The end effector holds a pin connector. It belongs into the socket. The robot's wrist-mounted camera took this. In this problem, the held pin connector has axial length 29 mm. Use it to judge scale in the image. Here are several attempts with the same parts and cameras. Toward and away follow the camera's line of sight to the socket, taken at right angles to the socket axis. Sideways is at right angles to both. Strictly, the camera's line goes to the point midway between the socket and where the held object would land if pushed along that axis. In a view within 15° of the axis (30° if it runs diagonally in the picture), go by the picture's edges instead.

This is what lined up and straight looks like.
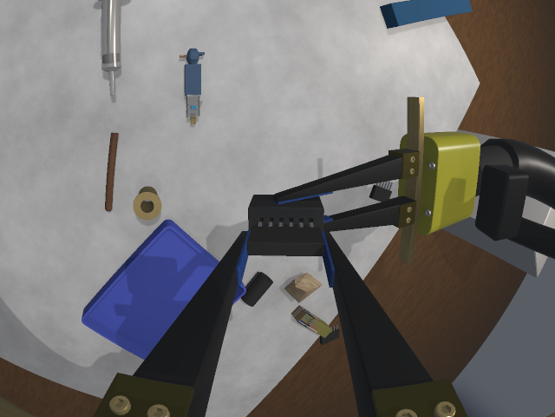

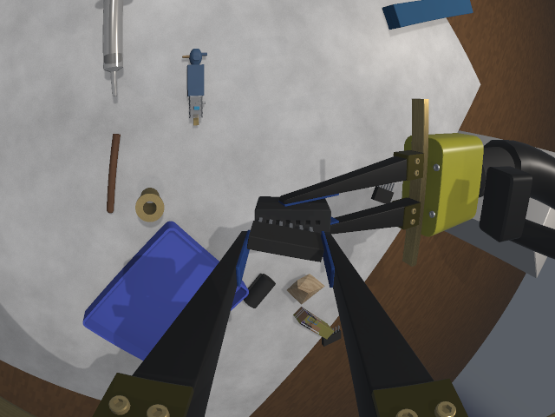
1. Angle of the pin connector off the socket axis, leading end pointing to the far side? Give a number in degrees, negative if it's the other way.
0

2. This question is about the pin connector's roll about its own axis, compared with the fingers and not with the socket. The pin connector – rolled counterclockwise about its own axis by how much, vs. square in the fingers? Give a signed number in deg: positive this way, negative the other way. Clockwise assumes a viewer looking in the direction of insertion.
-11

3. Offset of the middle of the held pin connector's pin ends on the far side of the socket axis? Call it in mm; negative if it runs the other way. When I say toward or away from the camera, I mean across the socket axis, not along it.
-0.9

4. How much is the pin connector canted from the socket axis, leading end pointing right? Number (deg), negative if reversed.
0

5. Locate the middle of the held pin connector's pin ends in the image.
x=285, y=223

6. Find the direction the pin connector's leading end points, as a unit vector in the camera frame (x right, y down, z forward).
[0.03, -0.32, 0.95]

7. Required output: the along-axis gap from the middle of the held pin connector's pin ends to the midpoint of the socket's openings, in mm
3.5 mm

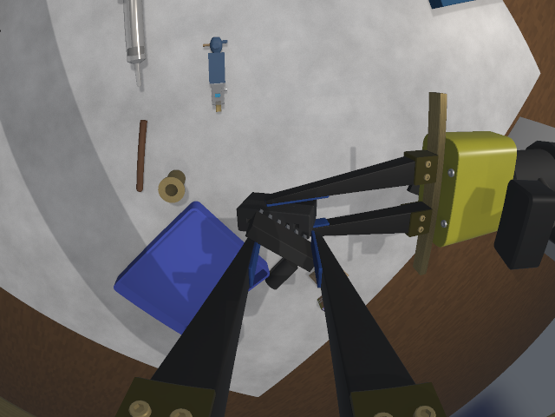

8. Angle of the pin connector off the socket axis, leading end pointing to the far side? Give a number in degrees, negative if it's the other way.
11

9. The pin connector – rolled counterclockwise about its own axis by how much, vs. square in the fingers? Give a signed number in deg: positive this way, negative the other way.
-31

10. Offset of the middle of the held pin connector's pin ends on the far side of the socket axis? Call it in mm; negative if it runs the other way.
-4.7

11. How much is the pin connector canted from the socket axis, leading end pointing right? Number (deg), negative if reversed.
-9

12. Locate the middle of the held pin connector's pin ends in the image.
x=283, y=223

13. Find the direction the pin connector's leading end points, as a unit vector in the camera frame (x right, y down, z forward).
[0.03, -0.32, 0.95]

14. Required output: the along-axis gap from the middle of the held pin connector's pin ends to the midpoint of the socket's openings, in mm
2.3 mm

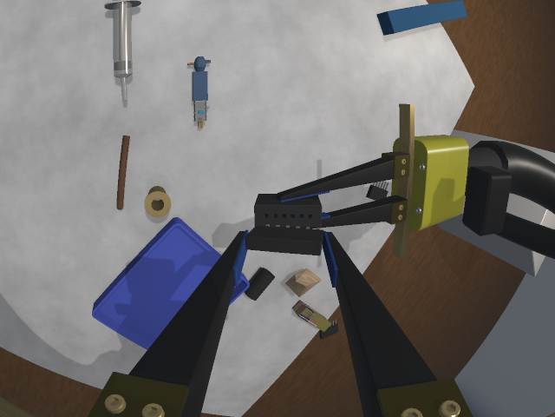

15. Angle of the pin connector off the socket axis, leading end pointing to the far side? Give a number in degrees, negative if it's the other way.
7

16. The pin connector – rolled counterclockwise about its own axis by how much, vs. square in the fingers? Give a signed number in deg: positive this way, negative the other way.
-1

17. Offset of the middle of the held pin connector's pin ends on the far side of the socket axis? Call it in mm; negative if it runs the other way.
-2.5

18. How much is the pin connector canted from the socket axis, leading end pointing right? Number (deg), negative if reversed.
10

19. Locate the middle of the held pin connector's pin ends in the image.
x=293, y=227

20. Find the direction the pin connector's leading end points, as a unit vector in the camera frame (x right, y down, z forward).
[0.20, -0.20, 0.96]

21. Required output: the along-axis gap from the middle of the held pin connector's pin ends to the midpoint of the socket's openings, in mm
23.2 mm

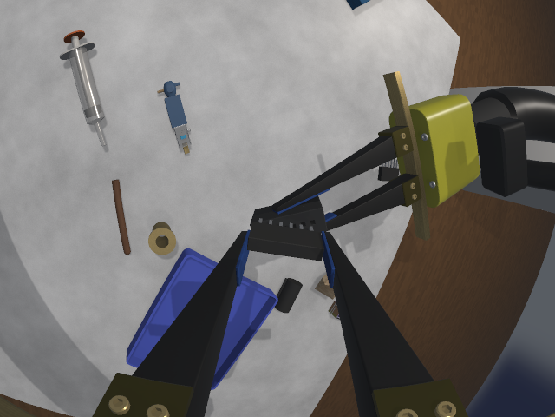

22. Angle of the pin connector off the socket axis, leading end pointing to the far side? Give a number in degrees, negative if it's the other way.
0

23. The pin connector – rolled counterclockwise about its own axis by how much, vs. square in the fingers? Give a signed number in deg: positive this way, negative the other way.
-9

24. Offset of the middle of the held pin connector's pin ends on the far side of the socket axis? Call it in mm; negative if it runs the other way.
-4.5

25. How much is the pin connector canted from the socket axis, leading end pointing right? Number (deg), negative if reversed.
0

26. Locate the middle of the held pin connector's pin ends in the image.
x=285, y=223

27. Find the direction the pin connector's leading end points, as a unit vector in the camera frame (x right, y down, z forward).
[0.03, -0.32, 0.95]

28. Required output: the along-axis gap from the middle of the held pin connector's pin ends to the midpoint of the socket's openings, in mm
5.4 mm

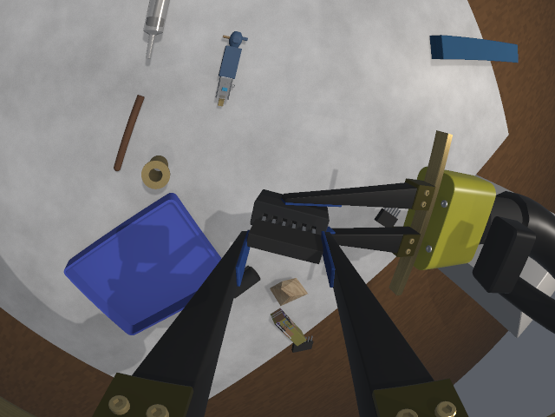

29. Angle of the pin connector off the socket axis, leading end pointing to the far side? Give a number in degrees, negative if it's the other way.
0

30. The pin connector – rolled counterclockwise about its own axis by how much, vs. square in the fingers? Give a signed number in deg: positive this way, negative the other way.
-13

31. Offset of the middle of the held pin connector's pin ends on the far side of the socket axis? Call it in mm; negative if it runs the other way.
0.0

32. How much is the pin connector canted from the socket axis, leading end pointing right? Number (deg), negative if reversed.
-1

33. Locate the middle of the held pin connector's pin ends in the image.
x=289, y=224

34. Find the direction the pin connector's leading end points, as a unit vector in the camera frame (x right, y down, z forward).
[0.11, -0.30, 0.95]

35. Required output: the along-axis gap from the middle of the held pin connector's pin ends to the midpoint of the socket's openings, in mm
2.6 mm

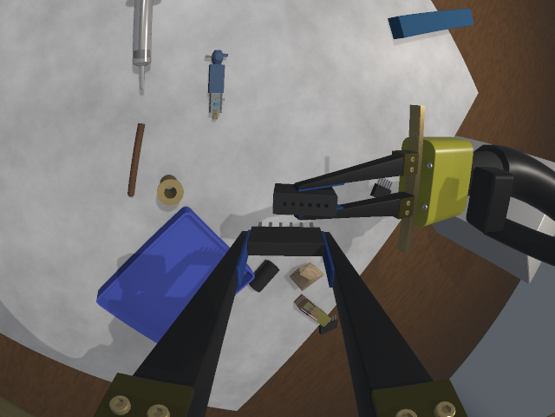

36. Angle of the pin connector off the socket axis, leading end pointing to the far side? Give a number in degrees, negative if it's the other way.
0

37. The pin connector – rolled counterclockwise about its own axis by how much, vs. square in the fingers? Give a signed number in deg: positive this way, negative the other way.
0

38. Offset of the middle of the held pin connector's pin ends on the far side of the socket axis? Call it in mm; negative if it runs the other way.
-1.8

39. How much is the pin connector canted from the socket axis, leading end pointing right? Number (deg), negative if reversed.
0

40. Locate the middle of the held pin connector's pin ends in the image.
x=285, y=223

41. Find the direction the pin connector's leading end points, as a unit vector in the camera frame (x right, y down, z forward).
[0.03, -0.32, 0.95]

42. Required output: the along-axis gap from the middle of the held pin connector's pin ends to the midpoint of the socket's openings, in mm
32.3 mm

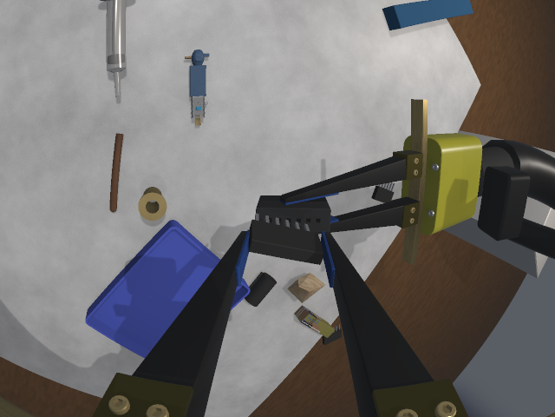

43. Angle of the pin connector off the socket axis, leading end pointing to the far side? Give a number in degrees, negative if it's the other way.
-7

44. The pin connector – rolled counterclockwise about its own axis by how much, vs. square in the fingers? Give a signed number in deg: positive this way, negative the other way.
-16

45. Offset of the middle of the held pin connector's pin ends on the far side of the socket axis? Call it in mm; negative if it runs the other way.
-3.1

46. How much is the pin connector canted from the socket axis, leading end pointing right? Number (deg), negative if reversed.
-6

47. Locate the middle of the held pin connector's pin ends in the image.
x=281, y=220

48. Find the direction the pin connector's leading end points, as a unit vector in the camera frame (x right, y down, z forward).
[-0.07, -0.43, 0.90]

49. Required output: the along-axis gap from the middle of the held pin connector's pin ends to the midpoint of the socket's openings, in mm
7.1 mm
